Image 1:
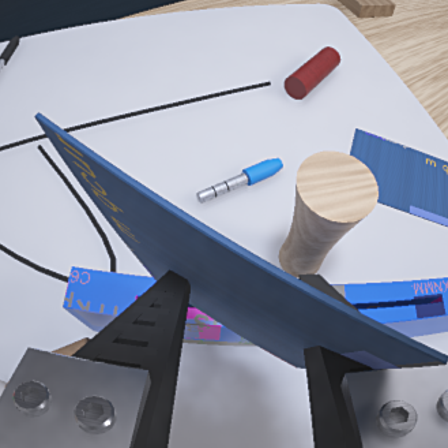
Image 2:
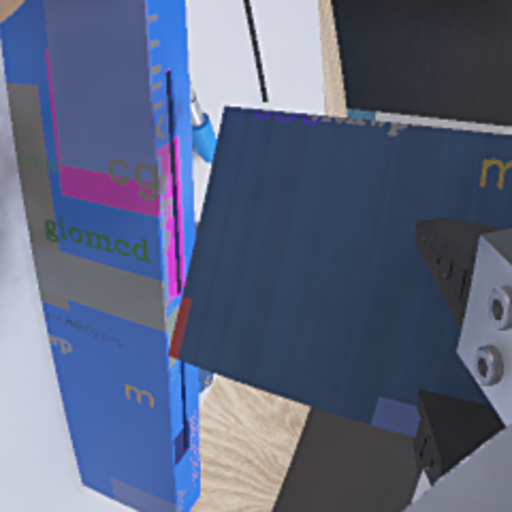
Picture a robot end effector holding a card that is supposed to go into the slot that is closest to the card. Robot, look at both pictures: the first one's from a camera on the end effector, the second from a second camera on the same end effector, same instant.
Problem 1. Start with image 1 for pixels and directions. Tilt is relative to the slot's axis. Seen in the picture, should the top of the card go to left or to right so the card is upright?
right

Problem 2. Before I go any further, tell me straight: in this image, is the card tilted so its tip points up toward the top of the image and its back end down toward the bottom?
Yes

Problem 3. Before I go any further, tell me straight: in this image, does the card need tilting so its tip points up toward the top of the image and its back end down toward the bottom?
No

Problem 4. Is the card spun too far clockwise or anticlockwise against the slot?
clockwise

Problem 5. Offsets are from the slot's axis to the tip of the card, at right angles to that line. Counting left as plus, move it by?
3 mm

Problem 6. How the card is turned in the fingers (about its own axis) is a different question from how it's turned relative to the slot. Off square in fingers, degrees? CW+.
+31°

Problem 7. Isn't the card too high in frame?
No

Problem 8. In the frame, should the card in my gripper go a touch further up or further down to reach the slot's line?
up

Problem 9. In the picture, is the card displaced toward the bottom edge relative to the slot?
Yes
